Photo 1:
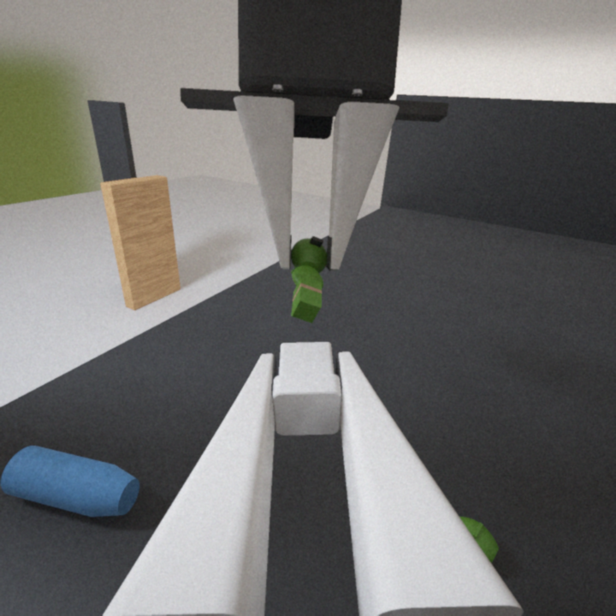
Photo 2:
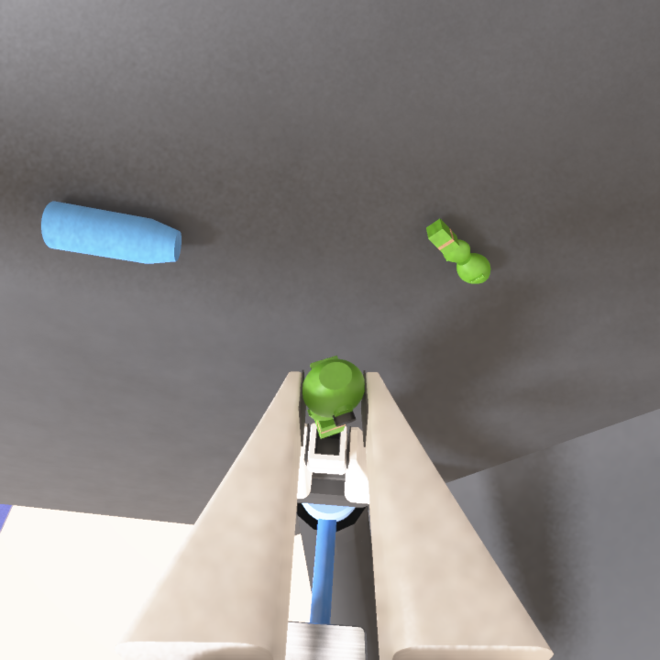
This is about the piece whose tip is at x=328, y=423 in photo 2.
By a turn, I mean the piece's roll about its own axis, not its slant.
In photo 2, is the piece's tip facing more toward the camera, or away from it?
away

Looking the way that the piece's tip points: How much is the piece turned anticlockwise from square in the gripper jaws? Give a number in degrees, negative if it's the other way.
20

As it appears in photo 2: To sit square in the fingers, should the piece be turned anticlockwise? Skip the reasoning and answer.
no

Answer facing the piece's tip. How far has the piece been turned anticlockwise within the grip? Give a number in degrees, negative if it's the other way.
-20
